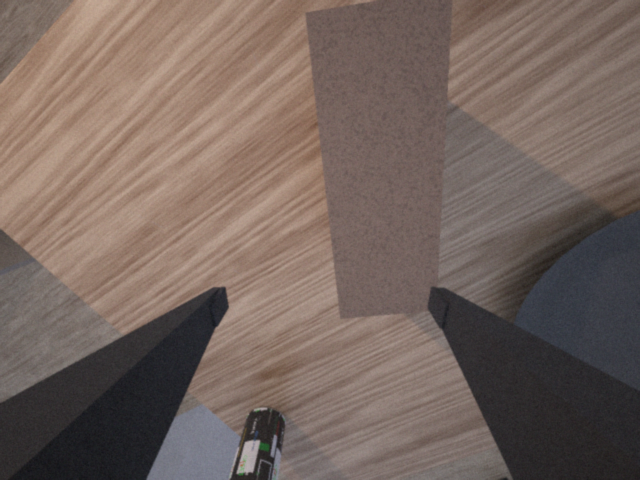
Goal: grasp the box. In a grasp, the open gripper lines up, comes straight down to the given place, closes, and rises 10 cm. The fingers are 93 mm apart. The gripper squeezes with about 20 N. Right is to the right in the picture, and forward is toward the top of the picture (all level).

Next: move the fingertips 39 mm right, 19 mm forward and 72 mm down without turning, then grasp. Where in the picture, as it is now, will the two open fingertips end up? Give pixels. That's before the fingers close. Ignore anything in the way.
(316, 215) and (450, 214)

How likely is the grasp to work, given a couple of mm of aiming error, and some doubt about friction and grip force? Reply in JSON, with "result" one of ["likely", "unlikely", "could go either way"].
{"result": "likely"}

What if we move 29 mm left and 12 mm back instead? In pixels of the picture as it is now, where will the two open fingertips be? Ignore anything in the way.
(172, 316) and (363, 316)

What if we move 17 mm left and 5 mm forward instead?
(189, 286) and (392, 286)

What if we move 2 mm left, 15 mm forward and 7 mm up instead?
(212, 275) and (437, 275)

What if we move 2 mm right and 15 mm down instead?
(242, 280) and (422, 280)
